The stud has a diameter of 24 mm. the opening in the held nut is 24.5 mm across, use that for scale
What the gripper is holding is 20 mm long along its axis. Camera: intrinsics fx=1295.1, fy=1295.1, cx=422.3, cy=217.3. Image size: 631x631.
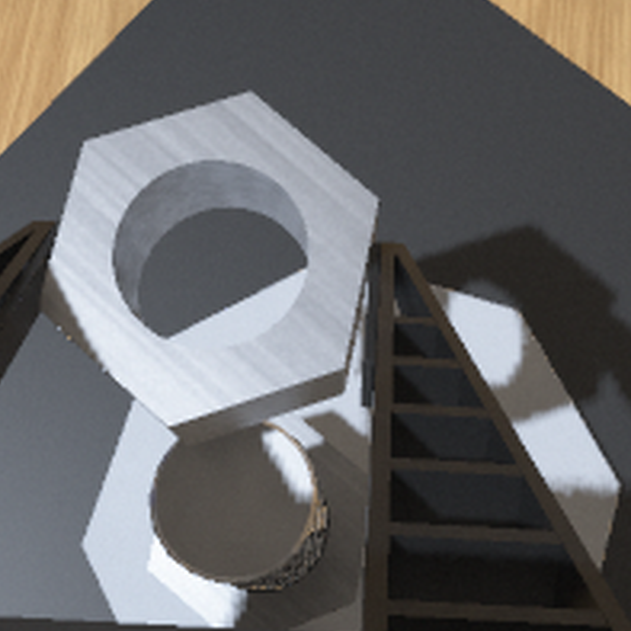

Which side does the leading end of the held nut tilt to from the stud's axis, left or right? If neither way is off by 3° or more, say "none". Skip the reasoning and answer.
none
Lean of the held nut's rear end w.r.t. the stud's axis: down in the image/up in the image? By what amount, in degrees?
0°
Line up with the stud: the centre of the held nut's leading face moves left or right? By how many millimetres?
Right, 2 mm
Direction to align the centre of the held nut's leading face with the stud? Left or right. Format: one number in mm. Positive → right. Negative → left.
2
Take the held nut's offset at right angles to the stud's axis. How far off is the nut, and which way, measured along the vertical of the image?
28 mm toward the top
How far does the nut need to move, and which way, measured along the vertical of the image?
28 mm toward the bottom
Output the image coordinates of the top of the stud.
[233, 496]
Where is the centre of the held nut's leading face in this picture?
[226, 290]
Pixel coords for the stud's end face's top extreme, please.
[237, 418]
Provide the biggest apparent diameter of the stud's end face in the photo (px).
161 px
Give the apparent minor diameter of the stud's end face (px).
154 px
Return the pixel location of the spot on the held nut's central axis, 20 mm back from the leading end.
[211, 253]
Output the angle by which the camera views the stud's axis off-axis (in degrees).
7°
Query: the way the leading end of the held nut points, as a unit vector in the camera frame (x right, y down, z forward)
[-0.05, 0.29, 0.96]
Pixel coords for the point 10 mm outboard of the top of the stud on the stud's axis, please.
[227, 490]
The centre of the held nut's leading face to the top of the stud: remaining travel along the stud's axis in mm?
Can't tell exactly when looking along the axis: about 0 to 16 mm. A look from the side would settle it.
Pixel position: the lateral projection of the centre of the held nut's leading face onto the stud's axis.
[229, 492]
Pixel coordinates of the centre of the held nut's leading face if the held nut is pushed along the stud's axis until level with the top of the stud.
[230, 301]
